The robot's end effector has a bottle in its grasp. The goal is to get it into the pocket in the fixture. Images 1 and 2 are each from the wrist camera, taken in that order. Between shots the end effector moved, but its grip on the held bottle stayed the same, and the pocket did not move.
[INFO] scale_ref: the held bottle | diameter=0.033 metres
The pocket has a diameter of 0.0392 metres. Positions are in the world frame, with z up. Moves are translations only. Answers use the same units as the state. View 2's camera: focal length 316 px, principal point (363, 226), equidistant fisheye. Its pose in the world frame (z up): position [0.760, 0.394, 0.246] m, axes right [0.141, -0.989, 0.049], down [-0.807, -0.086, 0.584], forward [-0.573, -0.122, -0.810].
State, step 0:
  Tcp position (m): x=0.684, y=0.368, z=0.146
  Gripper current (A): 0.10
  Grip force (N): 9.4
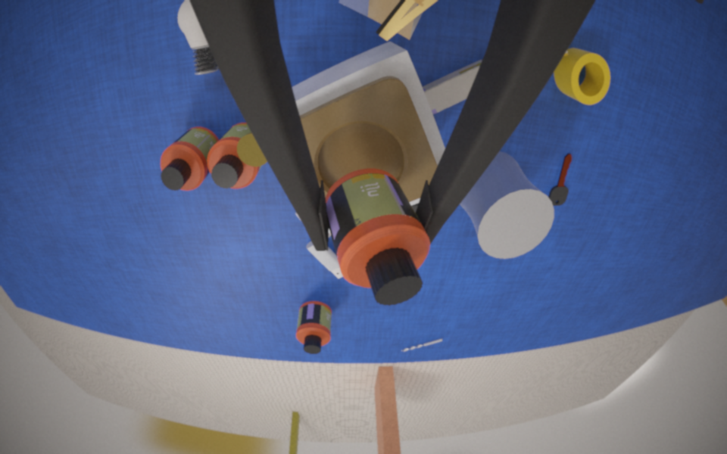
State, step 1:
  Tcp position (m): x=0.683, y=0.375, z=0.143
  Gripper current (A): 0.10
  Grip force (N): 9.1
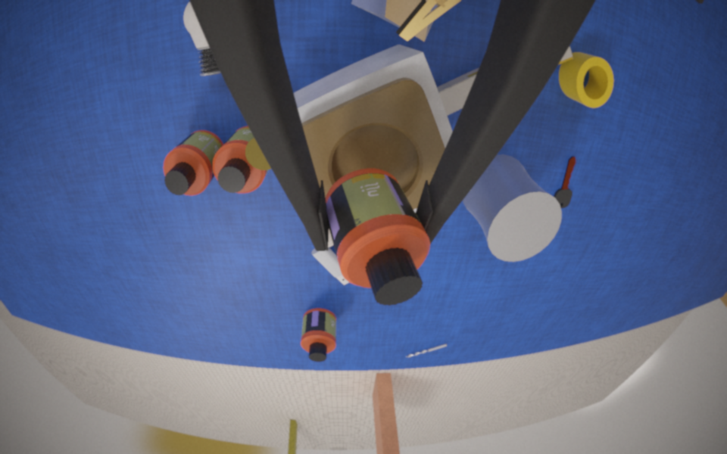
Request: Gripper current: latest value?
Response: 0.10 A
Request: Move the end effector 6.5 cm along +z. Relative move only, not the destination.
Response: x=0.000, y=0.000, z=0.065
